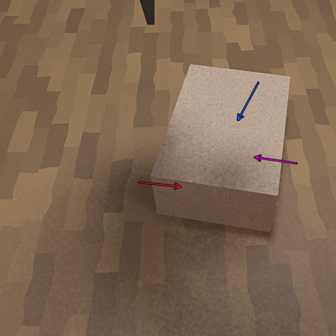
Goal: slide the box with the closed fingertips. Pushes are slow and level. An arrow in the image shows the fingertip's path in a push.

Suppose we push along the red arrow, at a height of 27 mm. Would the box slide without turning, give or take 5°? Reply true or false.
false
